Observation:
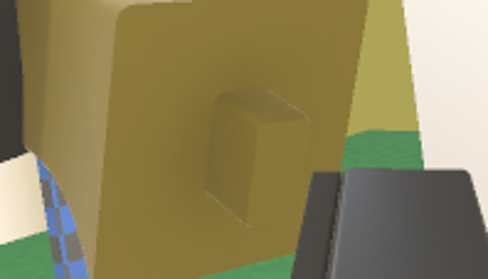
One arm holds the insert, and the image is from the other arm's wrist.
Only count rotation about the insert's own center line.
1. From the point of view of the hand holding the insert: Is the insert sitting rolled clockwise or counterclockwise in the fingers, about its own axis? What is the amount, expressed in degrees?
Counterclockwise, 5 deg
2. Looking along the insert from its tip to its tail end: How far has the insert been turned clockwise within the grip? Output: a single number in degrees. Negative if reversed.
5
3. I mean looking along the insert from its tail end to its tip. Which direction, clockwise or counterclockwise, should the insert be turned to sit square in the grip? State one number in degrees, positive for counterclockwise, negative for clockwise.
-5
